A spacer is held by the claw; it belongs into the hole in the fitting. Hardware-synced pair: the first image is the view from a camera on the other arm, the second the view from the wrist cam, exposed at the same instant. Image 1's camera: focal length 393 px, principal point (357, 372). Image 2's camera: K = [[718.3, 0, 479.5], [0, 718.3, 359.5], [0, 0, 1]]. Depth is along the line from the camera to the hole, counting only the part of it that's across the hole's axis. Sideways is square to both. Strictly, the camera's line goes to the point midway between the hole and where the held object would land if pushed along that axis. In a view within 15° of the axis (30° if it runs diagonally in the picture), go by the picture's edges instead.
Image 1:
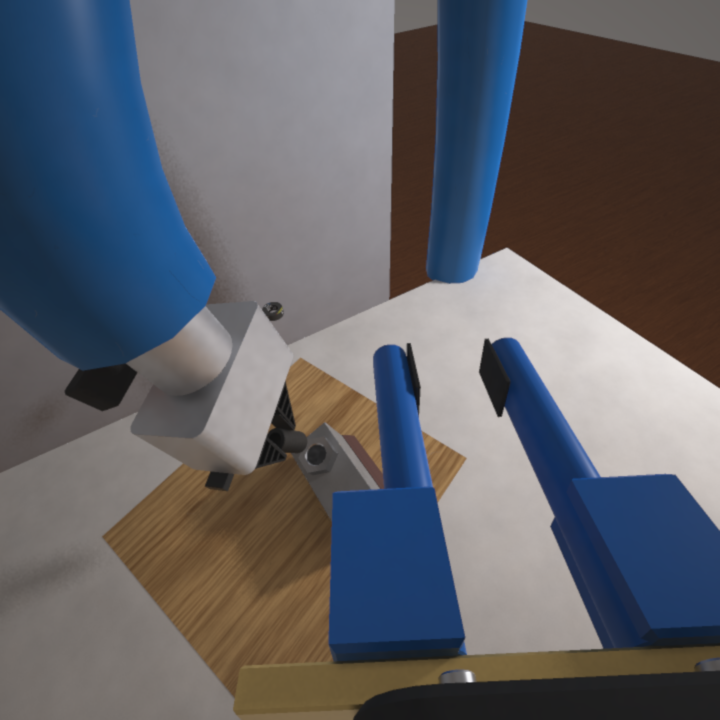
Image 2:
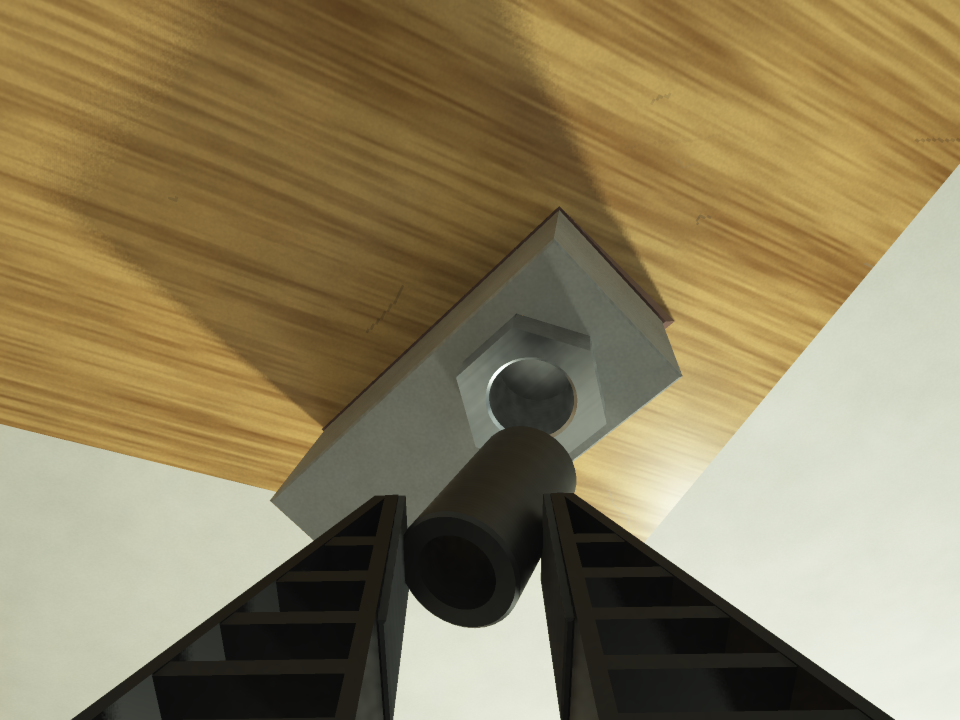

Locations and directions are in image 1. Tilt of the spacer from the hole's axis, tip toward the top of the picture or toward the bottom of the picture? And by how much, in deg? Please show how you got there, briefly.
Tip at (297, 442)
30 mm back along its center line: (274, 440)
If it were straight, that would be at (278, 430)
The difference has a component of 10.0 px toward the bottom of the picture
At about 1.46 px/mm, that's 10.0 / 1.46 = 6.8 mm
Its tail end leans asin(6.8 / 30) = 13° that way, so its tip points toward the top of the picture
So: Up, 13 degrees
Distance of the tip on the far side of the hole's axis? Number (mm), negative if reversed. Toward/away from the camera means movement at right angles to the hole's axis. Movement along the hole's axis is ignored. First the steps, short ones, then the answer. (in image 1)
Image 1: tip at (297, 442), hole at (315, 454)
Image 2: tip at (526, 473), hole at (531, 400)
Let g be the gap along the axis, d the offset away from image 1's camera, and s the offset downward in image 1
s ≈ -1.0 mm
In image 1 it looks 16.7 mm out along the axis: 0.5 g + 0.87 d = 16.7
In image 2 it looks 12.1 mm out along the axis: 0.39 g - 0.89 d - 0.25 s = 12.1
Solving: g = 32.1 mm, d = 0.7 mm
So: 0.7
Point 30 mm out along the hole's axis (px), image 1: (299, 444)
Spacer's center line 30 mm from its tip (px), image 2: (457, 572)
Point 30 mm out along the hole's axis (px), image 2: (519, 469)
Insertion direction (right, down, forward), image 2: [0.13, -0.33, 0.93]
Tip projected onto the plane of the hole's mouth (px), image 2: (537, 399)
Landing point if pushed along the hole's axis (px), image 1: (315, 452)
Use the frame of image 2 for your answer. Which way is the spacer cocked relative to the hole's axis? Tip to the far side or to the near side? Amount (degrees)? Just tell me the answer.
Far side, 1 degree
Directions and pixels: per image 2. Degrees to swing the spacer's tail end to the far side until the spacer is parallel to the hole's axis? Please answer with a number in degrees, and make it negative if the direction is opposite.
1
